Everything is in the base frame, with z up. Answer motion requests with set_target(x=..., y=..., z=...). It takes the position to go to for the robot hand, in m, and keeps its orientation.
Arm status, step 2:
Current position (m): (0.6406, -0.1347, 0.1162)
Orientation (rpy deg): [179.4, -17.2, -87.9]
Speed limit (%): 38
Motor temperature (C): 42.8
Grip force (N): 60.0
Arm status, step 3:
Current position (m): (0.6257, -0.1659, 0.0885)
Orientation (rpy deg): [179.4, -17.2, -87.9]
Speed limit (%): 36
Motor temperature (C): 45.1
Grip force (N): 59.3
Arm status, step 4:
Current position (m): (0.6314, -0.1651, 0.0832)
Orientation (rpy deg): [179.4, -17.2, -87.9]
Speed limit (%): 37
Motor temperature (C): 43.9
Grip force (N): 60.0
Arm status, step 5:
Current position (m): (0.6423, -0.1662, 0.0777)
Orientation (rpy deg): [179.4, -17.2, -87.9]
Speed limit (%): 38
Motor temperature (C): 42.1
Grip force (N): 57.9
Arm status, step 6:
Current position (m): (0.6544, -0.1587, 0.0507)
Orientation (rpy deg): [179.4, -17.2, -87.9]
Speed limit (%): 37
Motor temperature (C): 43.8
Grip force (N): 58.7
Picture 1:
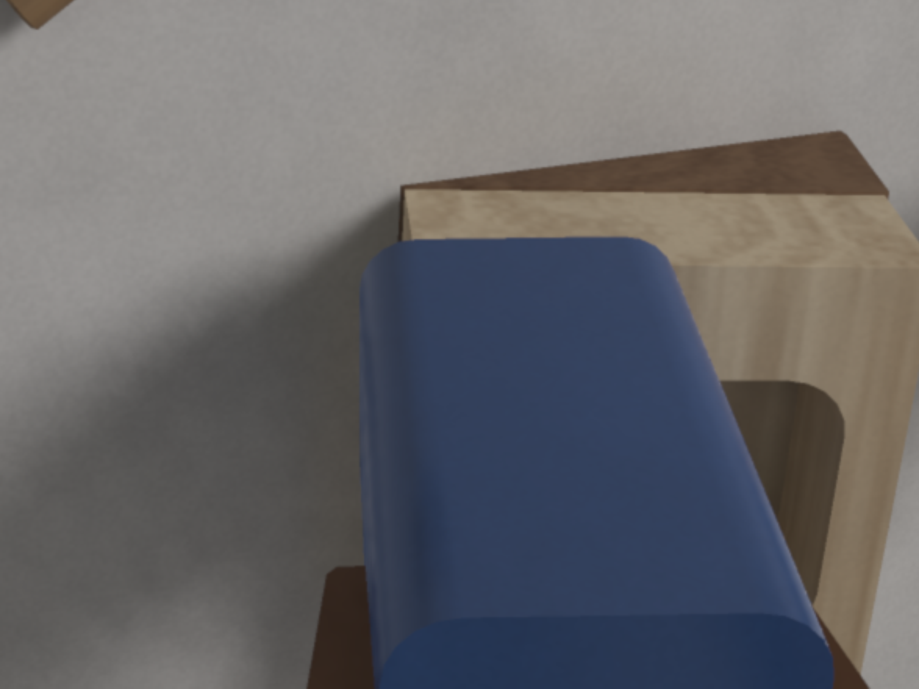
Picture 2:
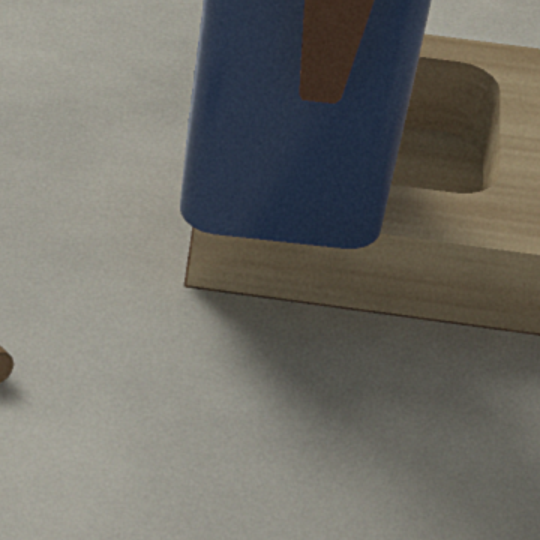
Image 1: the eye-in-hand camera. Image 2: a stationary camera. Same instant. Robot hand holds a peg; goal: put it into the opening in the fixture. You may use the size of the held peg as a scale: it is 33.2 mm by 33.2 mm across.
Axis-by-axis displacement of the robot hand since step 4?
(0.0230, 0.0064, -0.0325)

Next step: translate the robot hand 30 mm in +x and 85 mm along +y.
set_target(x=0.6844, y=-0.0737, z=0.0507)
